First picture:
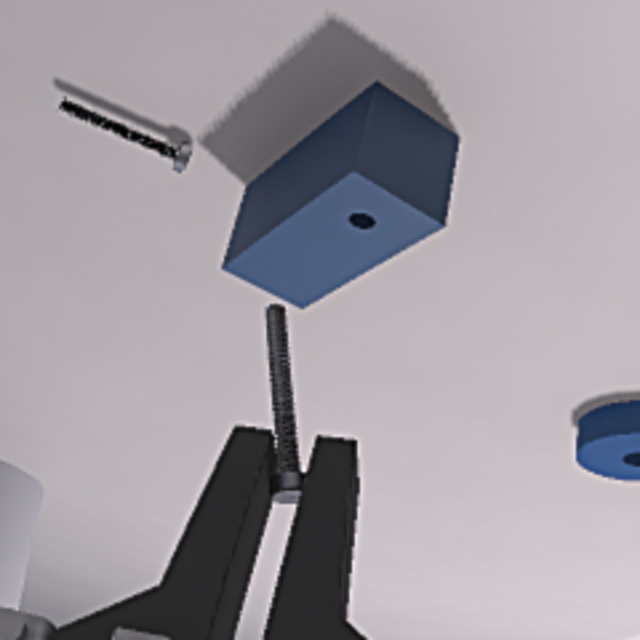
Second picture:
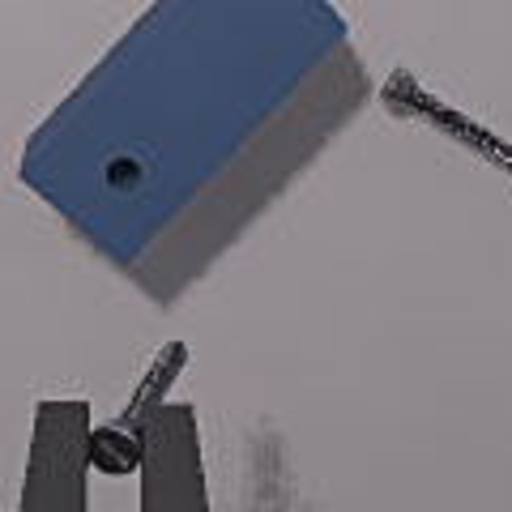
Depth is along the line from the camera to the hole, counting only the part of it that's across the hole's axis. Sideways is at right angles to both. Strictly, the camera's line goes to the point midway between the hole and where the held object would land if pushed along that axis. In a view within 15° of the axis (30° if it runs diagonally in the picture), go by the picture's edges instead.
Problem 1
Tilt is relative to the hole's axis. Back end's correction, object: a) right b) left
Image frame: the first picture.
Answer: b
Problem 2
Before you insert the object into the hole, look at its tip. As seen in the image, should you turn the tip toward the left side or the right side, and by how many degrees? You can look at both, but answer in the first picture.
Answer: The right side, 15 degrees
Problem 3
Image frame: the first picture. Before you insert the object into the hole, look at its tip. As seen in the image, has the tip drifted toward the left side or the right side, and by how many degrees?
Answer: The left side, 15 degrees
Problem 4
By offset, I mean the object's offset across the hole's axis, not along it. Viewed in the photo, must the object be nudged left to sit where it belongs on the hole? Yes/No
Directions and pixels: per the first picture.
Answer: No
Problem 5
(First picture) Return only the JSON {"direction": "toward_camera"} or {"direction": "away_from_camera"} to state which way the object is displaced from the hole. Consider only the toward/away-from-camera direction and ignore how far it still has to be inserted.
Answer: {"direction": "toward_camera"}
